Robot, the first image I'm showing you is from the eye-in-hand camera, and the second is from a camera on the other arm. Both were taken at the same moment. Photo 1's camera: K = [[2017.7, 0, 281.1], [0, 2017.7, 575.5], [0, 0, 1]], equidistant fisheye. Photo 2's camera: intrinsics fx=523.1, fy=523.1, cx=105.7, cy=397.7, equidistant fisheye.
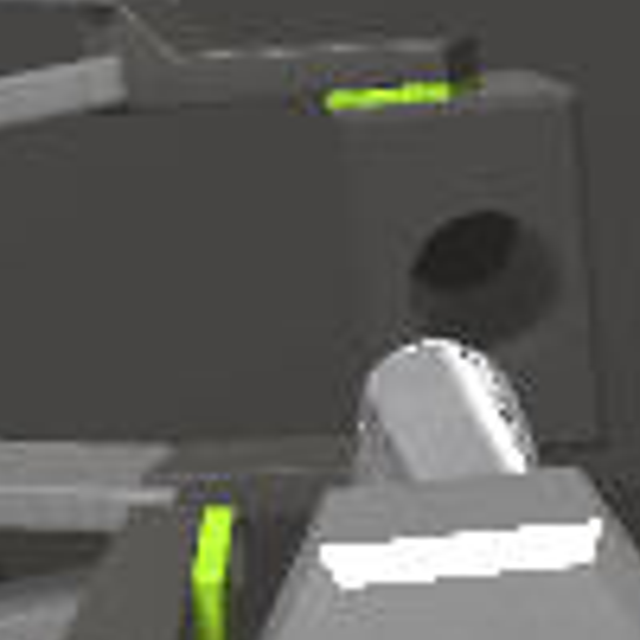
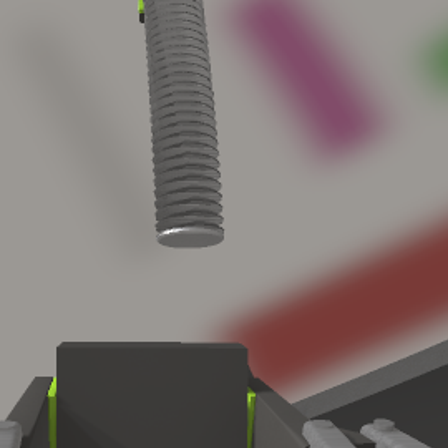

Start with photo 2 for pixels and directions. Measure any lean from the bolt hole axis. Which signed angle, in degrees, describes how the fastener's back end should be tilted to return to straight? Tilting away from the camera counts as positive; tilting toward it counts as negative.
+2°

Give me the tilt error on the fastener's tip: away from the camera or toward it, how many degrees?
Away from the camera, 2°

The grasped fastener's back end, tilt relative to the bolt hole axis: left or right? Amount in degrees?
1° left

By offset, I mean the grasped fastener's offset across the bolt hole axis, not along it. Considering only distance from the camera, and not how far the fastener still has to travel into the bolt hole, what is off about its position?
It is too close to the camera

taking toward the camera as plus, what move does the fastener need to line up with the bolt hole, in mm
-8.2 mm

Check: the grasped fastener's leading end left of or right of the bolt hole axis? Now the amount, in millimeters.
11.8 mm right

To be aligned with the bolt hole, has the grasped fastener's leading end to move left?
Yes
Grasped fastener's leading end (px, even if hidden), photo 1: (437, 417)
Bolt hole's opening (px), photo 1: (487, 289)
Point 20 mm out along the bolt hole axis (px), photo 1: (500, 312)
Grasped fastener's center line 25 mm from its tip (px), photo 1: (442, 460)
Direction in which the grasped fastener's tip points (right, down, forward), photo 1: [0.05, -0.27, 0.96]
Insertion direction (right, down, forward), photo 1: [0.02, -0.28, 0.96]
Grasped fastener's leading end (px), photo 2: (190, 241)
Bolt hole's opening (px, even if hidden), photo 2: (150, 347)
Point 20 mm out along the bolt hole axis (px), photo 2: (150, 279)
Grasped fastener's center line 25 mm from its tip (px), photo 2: (186, 160)
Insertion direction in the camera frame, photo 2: [0.00, 1.00, 0.02]
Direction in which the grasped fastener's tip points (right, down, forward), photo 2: [0.02, 1.00, 0.05]
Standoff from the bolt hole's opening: 29.4 mm
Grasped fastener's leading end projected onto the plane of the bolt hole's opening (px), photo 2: (192, 344)
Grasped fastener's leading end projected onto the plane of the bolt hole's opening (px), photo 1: (425, 373)
